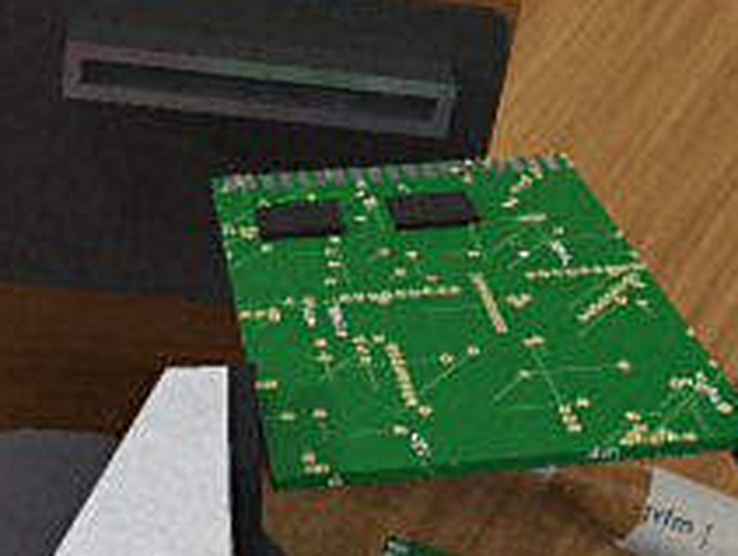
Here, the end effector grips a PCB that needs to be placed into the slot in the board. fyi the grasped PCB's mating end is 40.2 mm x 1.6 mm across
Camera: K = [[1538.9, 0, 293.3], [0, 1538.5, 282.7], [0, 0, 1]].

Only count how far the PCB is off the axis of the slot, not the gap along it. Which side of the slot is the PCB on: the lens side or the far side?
the far side

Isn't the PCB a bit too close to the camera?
No

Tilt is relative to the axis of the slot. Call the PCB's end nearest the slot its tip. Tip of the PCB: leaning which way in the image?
Left

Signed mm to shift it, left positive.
13.4 mm

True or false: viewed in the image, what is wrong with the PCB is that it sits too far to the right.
True

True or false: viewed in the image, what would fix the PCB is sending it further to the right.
False

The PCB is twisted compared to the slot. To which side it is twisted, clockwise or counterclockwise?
Counterclockwise
